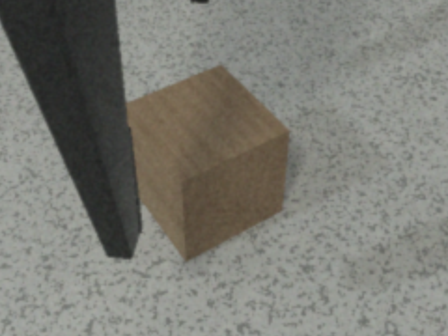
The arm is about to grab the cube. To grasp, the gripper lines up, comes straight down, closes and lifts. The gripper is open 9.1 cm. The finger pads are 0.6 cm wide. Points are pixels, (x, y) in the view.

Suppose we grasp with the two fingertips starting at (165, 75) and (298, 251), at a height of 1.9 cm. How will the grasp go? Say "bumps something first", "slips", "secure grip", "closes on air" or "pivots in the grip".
secure grip
